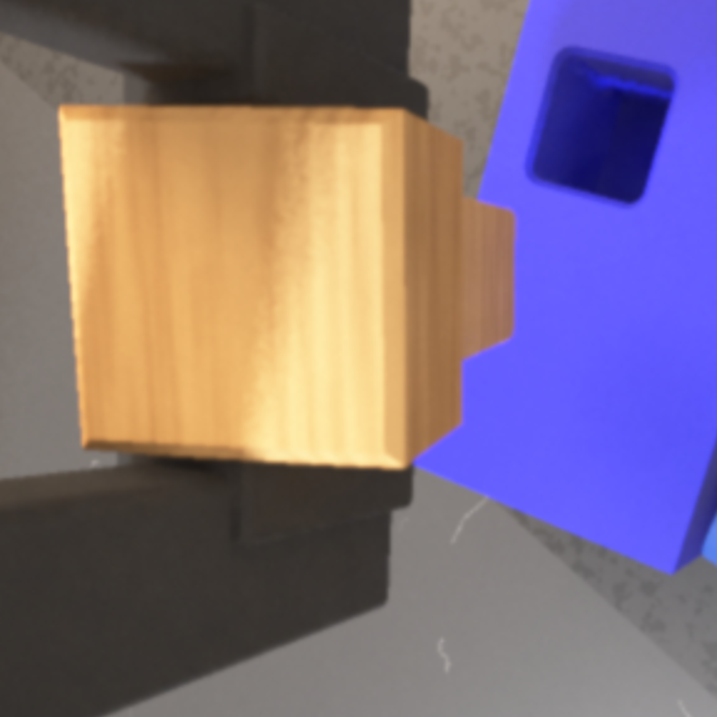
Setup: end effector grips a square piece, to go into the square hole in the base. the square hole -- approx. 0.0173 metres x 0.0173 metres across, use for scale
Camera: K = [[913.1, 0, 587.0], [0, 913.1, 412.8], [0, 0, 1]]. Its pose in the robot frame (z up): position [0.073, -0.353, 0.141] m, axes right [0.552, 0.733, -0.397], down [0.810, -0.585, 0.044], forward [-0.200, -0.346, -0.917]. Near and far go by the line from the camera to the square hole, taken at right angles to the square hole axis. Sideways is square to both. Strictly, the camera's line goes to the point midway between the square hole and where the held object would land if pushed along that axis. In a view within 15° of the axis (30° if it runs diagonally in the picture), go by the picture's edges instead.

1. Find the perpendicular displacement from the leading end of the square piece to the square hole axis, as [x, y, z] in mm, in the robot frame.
[-11.0, 20.4, 0.0]
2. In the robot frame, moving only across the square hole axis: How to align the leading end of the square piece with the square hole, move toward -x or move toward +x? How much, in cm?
-x, 1.10 cm
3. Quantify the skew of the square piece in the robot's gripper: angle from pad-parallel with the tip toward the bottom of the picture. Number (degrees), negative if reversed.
-5.9
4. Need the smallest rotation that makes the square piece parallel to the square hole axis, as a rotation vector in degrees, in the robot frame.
[9, -16, 0]
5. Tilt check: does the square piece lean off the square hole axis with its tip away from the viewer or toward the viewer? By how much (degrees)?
away, 18.5°
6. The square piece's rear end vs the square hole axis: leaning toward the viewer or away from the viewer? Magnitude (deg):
toward, 18.5°
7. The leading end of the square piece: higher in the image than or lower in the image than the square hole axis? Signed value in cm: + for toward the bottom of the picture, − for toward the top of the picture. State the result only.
+2.32
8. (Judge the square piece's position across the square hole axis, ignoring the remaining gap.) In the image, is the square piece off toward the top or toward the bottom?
Bottom
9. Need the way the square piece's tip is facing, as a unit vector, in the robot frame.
[-0.27, -0.16, -0.95]
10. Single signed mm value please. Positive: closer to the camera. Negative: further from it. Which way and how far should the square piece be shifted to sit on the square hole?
0.9
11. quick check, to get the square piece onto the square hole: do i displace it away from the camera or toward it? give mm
toward the camera, 0.9 mm
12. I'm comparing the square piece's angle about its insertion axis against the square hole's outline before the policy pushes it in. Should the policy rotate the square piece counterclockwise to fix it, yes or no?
No.
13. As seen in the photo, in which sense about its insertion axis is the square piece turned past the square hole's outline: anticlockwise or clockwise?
anticlockwise
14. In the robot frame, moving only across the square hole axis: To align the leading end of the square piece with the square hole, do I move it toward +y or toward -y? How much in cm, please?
+y, 2.04 cm
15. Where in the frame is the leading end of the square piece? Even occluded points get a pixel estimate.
(451, 273)
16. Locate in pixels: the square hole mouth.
(598, 126)
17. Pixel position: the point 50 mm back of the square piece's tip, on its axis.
(251, 287)
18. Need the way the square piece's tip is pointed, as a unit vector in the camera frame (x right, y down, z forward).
[0.11, -0.17, 0.98]
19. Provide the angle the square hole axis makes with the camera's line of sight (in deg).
26.8°
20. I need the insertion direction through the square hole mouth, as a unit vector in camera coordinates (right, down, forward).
[0.40, -0.04, 0.92]
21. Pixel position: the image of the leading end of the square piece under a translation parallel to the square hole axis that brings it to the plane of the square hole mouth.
(534, 288)
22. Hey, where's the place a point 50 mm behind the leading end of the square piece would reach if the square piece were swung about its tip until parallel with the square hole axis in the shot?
(52, 201)
